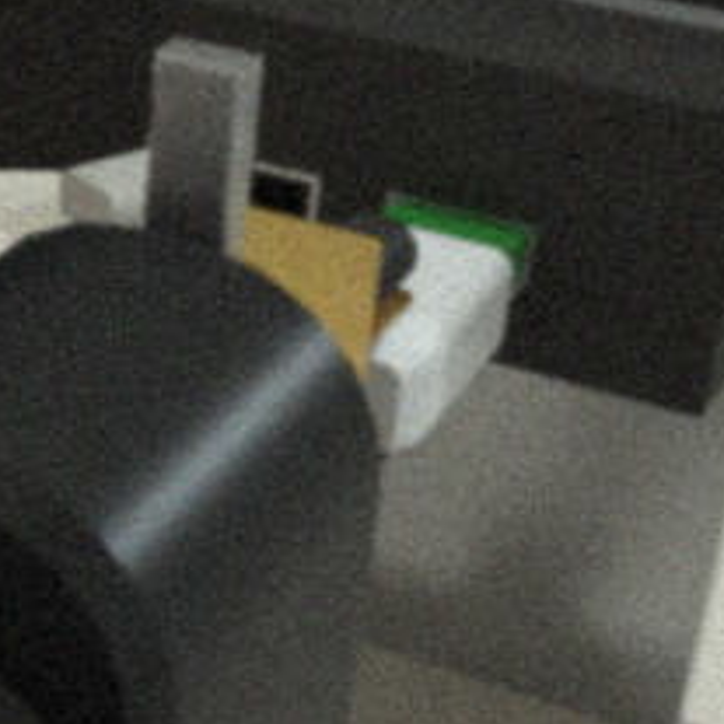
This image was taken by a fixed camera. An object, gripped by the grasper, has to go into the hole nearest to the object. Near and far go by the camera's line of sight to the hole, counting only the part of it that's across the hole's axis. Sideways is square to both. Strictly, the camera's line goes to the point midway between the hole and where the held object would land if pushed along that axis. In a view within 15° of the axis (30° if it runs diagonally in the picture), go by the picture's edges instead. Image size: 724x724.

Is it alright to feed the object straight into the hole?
Yes. It's lined up and straight, so slide it straight in.
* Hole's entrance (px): (455, 253)
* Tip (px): (454, 254)
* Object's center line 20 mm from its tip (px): (406, 306)
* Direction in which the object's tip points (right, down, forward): [0.54, -0.45, 0.71]
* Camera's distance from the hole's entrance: 38.6 cm
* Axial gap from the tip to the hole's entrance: 0.2 mm
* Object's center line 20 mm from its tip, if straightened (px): (406, 306)
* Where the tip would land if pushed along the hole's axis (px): (455, 254)
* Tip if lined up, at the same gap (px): (454, 253)
